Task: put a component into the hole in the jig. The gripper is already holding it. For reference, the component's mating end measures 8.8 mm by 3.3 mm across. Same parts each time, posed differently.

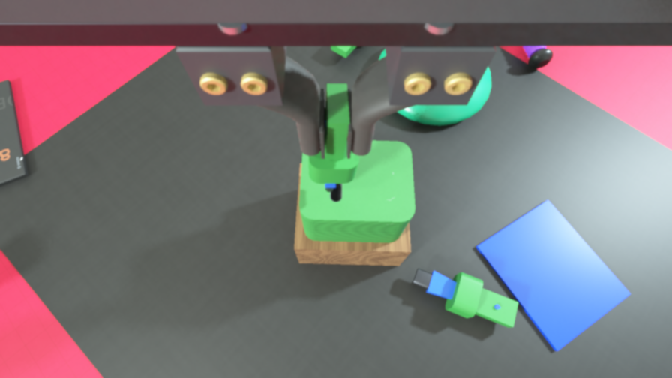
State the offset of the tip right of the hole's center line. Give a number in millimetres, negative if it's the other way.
-3.1
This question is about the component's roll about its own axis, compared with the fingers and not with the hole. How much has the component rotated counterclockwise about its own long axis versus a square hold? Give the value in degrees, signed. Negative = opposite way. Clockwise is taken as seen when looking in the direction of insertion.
3
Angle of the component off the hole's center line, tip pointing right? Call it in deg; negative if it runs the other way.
-3
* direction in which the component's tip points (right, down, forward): [-0.07, 0.39, 0.92]
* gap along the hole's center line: 7.3 mm

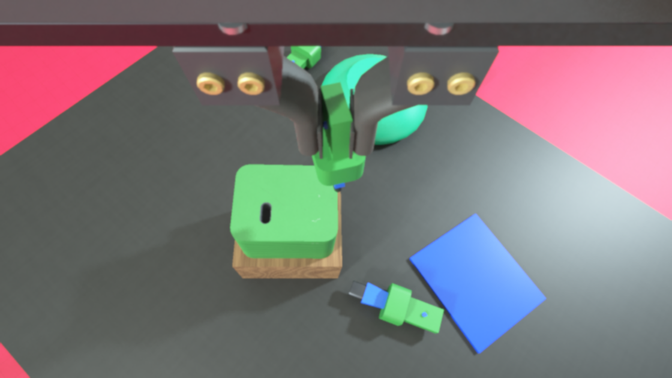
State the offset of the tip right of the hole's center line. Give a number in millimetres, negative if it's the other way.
31.0
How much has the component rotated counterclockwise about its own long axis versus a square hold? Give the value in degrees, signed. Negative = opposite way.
14
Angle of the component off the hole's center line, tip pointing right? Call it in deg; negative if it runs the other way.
4
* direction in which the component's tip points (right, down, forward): [0.00, 0.39, 0.92]
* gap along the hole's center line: 25.1 mm

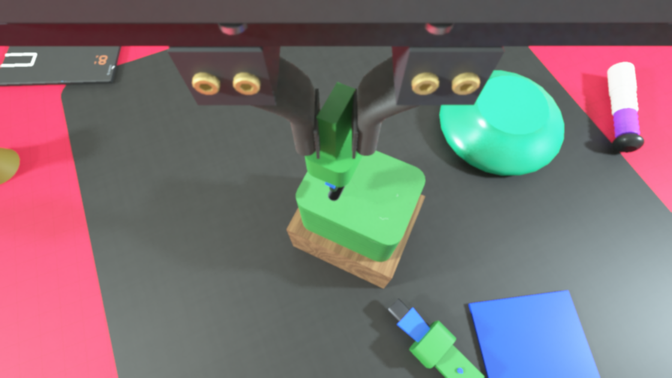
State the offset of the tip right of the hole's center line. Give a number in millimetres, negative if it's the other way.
-0.2
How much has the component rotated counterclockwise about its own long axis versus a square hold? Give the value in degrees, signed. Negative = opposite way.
-25
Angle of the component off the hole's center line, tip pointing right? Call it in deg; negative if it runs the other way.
0
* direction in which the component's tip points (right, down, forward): [0.00, 0.39, 0.92]
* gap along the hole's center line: 8.6 mm

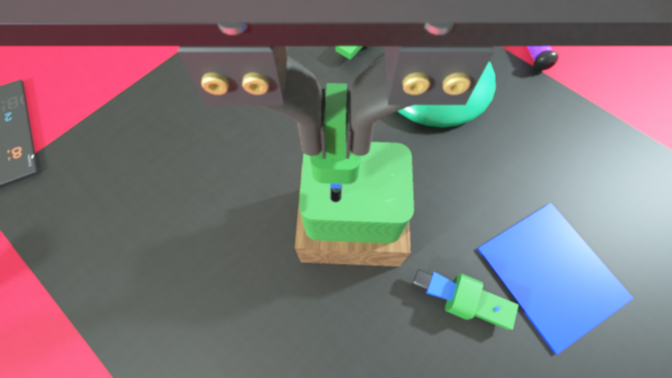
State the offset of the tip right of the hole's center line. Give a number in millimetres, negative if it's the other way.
0.2
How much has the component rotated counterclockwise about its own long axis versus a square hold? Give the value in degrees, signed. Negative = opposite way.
-2
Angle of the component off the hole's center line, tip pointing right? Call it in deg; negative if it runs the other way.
0
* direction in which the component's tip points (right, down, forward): [0.00, 0.39, 0.92]
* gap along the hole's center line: 9.2 mm

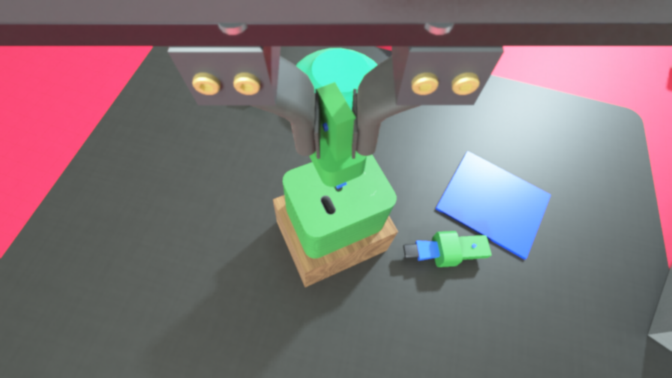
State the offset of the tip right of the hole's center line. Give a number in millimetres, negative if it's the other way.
2.1
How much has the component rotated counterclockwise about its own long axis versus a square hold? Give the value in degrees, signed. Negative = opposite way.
25
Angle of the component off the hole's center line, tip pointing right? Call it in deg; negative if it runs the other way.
4
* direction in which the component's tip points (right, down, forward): [0.00, 0.39, 0.92]
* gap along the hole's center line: 28.3 mm
